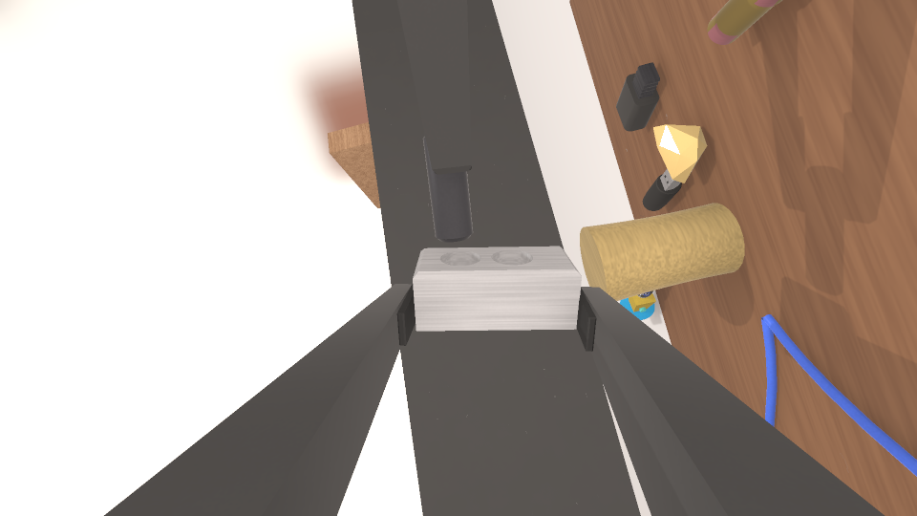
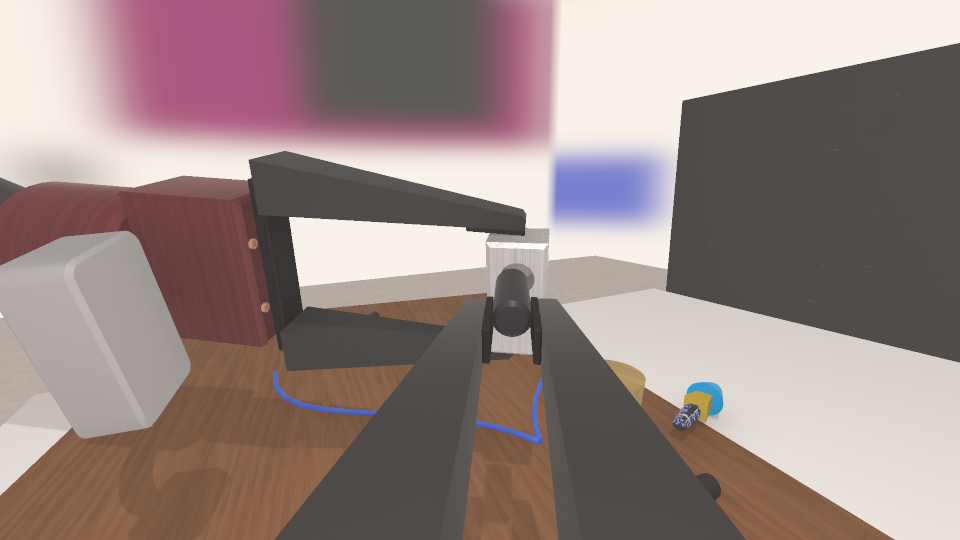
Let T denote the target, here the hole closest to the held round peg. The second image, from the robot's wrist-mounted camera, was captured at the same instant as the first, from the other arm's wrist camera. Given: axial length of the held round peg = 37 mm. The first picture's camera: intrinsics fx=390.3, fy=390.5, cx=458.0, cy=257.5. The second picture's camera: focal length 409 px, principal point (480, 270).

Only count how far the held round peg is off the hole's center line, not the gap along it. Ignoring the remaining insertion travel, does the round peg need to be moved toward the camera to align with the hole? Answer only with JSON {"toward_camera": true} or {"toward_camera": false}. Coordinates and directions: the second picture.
{"toward_camera": false}
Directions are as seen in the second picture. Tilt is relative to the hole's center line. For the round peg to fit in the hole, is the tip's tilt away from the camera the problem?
Yes
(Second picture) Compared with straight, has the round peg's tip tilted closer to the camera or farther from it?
Farther from the camera.
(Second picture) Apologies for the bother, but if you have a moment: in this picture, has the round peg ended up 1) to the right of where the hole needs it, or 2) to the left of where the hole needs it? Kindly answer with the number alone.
2
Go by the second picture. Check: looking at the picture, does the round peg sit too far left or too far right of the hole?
Too far left
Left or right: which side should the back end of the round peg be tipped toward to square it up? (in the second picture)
Left
